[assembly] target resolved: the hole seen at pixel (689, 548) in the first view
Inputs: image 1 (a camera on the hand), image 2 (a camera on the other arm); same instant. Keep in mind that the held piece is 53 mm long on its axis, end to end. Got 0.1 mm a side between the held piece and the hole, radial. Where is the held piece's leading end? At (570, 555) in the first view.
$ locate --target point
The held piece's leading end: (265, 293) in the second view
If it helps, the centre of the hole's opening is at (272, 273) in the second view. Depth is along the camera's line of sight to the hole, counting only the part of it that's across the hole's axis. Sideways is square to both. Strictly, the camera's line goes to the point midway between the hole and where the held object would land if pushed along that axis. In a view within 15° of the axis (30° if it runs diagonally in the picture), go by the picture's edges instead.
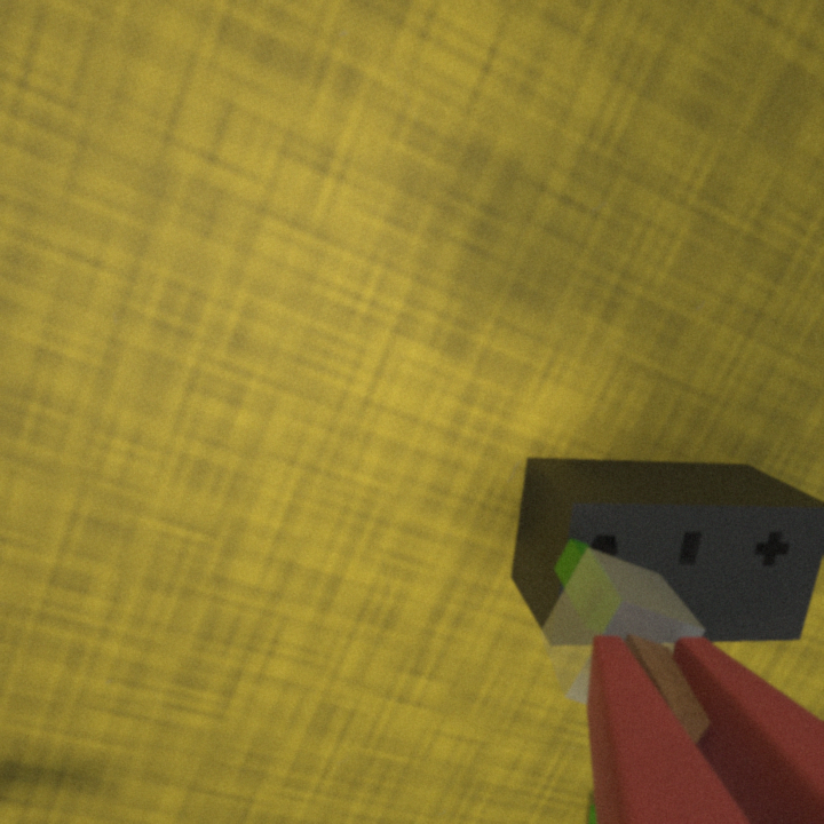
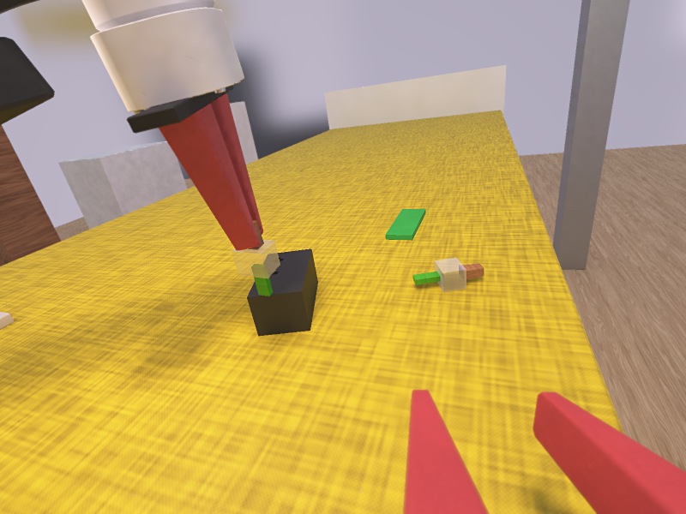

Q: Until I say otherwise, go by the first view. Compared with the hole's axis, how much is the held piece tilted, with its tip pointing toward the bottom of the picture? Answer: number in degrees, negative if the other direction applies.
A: -5
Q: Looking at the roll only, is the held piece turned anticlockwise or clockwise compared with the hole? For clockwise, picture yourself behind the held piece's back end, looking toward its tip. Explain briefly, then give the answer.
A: Across its tip, its midline runs from (562, 570) to (578, 541)
Matched to the hole, that would run from (567, 571) to (573, 540)
So it's rolled about 18° clockwise
So: clockwise
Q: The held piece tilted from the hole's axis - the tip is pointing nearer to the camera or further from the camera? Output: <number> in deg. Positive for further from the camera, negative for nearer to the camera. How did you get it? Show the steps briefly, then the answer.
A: Tip at (570, 555)
20 mm back along its center line: (600, 606)
If it were straight, that would be at (609, 602)
The difference has a component of 3.5 px nearer to the camera
At about 4.05 px/mm, that's 3.5 / 4.05 = 0.9 mm
Its back end leans asin(0.9 / 20) = 3° that way, so its tip points further from the camera
So: +3
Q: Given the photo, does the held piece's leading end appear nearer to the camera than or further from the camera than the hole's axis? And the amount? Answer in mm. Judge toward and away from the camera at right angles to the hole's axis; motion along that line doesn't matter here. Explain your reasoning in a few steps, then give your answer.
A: The first view: tip at (570, 555), hole at (689, 548)
The second view: tip at (265, 293), hole at (272, 273)
Let g be the gap along the axis, d the offset away from the first view's camera, and s the offset downward in the first view
s ≈ 21.2 mm
In the first view it looks -17.8 mm out along the axis: 0.67 g + 0.73 d - 0.07 s = -17.8
In the second view it looks -7.5 mm across the axis (right is positive): 0.84 d + 0.55 s = -7.5
Solving: g = 0.5 mm, d = -22.8 mm
So: 22.8 mm nearer
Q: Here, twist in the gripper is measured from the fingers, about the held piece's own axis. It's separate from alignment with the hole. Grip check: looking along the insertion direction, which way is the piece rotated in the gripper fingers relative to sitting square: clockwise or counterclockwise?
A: Clockwise
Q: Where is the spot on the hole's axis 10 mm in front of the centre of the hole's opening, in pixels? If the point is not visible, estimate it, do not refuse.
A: (715, 568)
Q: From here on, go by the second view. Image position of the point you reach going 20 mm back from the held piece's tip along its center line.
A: (259, 269)
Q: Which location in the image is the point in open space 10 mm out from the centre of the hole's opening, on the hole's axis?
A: (269, 261)
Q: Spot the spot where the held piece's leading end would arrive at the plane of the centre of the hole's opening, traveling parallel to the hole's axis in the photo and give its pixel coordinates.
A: (266, 294)
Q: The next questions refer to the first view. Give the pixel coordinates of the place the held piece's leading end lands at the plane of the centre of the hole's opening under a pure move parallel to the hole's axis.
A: (569, 554)
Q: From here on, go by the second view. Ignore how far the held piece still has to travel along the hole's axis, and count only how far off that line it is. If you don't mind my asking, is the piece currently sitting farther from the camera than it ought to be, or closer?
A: closer
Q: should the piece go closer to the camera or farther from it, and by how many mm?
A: farther from the camera, 30.1 mm
